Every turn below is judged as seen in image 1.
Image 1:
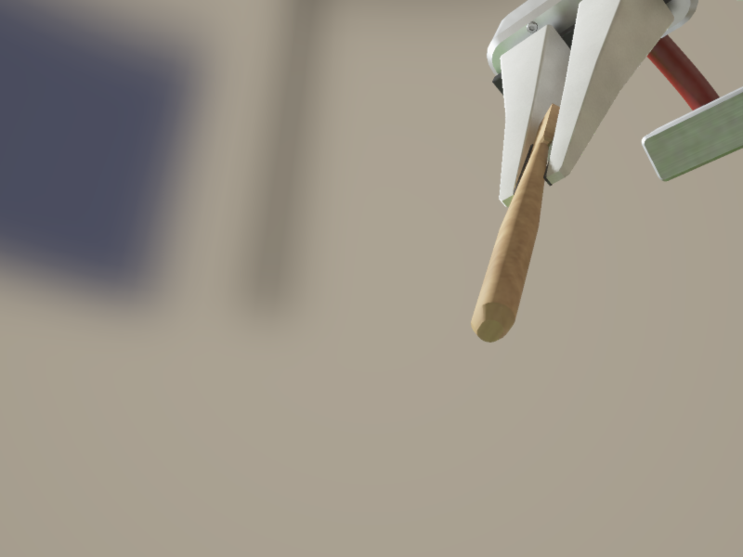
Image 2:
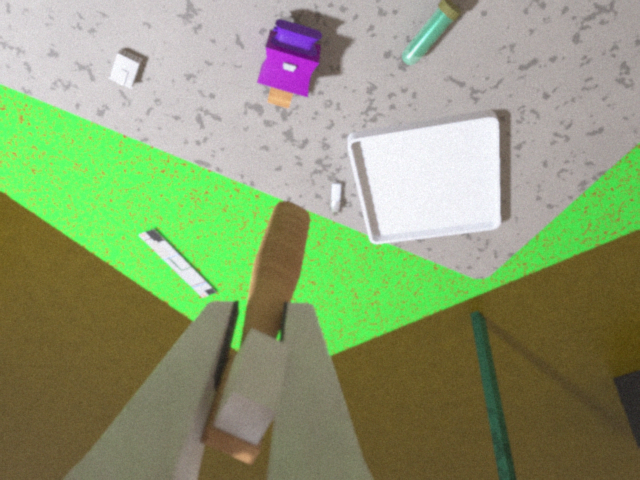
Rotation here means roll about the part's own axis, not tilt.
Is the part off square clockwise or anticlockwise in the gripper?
Anticlockwise
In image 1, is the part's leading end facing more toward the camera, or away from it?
Toward
